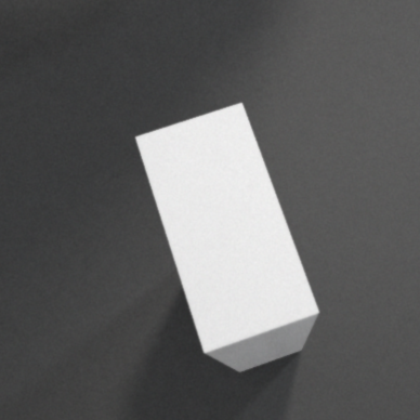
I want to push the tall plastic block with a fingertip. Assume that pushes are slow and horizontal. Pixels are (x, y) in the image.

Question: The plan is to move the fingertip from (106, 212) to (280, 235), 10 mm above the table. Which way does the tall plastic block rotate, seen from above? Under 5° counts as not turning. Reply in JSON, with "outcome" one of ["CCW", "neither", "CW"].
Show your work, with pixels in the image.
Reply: In the image, it goes mostly right.
The center of mass is at (240, 271). Projected to the push's height, it's at (248, 295).
The push's line passes above the center of mass.
Pushing right, above the center of mass, turns it clockwise.
Answer: {"outcome": "CW"}
